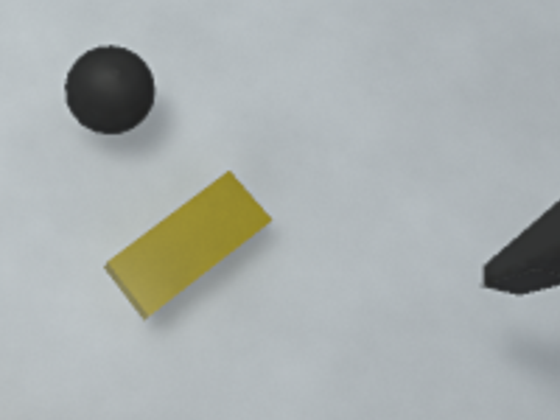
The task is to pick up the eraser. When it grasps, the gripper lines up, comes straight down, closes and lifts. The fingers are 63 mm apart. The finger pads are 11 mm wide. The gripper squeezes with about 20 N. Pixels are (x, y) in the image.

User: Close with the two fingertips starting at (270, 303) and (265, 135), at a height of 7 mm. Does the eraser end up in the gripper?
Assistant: No
